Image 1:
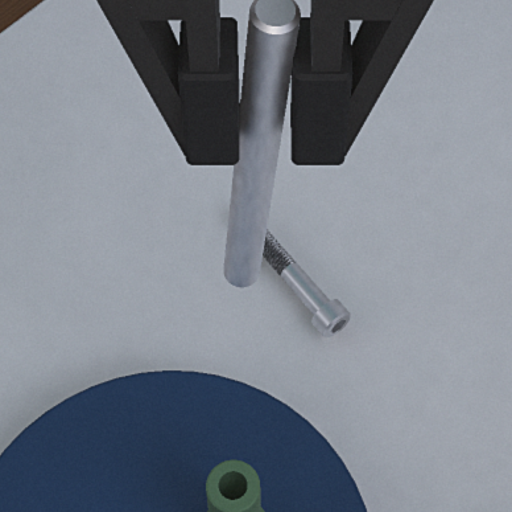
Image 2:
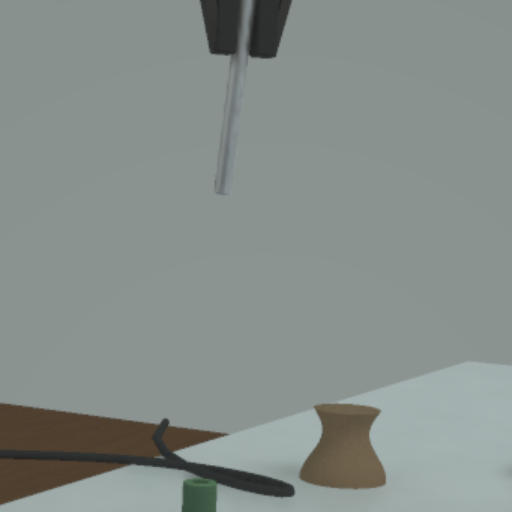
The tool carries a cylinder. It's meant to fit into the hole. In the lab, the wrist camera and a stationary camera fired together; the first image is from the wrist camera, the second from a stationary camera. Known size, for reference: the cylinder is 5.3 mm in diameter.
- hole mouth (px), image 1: [233, 485]
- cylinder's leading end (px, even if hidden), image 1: [241, 272]
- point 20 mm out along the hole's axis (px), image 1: [230, 449]
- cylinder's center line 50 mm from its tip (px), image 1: [265, 83]
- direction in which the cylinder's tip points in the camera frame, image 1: [-0.07, 0.51, 0.85]
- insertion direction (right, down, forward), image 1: [0.00, 0.57, 0.82]
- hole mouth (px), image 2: [200, 481]
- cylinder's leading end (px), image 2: [222, 194]
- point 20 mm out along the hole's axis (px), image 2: [202, 420]
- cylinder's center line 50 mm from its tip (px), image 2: [244, 21]
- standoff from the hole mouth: 90 mm
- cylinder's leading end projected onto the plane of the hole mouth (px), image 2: [209, 481]
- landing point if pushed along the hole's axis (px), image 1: [248, 485]

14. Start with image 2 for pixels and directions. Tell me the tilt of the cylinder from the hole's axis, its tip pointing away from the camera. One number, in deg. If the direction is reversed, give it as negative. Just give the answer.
3

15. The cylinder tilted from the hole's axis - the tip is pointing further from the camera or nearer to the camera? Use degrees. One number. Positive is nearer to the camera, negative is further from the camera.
-3

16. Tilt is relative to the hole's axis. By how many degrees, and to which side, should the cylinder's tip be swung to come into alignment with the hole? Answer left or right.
5 degrees, right

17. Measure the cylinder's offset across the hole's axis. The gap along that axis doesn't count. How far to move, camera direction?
1 mm toward the camera.

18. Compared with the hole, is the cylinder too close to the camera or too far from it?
Too far

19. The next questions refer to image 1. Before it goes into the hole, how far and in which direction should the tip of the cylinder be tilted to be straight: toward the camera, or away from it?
4° toward the camera

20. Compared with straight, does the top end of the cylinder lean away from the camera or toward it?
toward
